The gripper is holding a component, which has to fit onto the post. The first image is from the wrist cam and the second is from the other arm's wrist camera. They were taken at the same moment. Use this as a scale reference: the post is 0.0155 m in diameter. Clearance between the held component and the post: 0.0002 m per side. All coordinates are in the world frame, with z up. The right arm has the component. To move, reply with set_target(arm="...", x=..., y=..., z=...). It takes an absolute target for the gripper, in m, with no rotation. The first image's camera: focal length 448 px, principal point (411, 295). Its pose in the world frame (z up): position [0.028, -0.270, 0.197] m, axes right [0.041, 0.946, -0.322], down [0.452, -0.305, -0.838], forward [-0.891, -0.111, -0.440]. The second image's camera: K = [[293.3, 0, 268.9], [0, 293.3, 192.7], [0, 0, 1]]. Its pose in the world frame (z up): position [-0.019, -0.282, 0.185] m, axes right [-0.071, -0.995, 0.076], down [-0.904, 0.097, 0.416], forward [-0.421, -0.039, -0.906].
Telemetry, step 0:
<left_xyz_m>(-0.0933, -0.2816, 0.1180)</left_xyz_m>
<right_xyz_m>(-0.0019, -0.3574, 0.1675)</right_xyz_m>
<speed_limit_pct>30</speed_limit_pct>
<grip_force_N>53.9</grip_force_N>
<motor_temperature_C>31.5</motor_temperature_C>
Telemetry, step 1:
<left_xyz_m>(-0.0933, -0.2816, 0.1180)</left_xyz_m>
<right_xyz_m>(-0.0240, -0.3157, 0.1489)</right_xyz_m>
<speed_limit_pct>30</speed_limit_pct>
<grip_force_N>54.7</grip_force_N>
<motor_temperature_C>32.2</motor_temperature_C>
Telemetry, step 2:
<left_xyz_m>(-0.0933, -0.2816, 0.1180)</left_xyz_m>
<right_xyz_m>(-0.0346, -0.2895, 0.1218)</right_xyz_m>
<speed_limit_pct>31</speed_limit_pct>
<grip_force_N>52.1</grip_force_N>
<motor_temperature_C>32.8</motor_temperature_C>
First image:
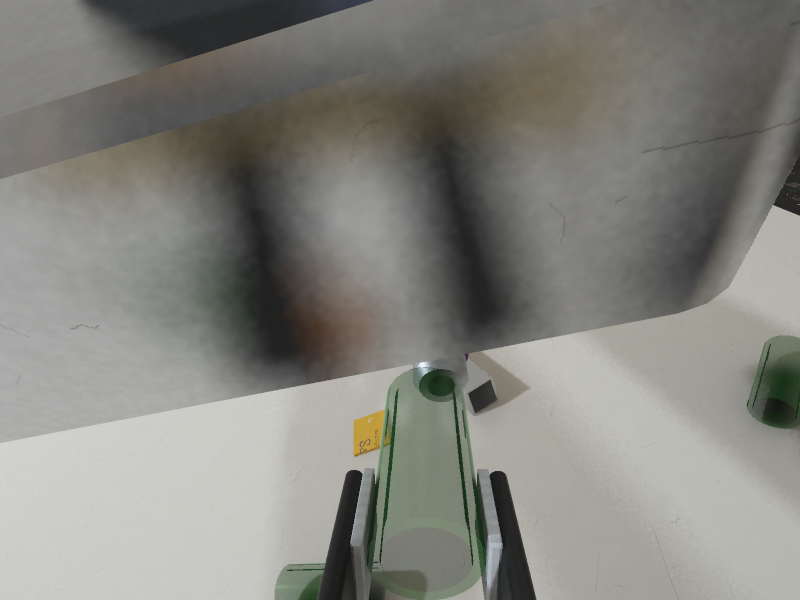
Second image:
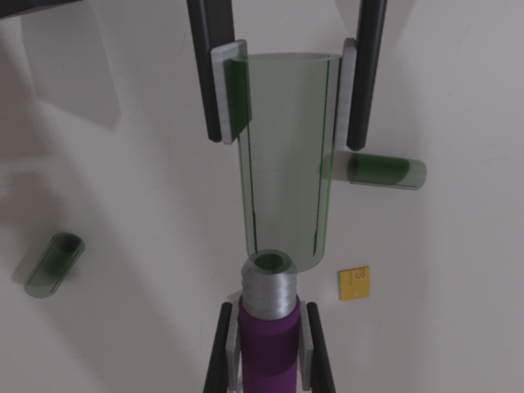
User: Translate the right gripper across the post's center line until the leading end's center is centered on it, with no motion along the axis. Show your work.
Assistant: Now at (-0.0346, -0.2895, 0.1218)
Move by (0.0002, 0.0041, -0.0015)
x: -0.0346 + 0.0002 = -0.0344
y: -0.2895 + 0.0041 = -0.2854
z: 0.1218 - 0.0015 = 0.1203
=> set_target(arm="right", x=-0.0344, y=-0.2854, z=0.1203)
